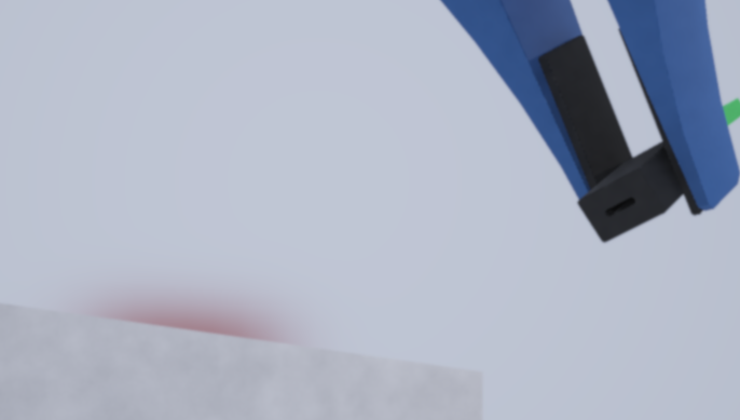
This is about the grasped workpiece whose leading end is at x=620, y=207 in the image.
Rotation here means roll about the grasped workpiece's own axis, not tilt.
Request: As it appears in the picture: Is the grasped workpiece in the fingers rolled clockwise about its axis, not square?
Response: No
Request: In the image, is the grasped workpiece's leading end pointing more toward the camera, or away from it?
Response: Toward
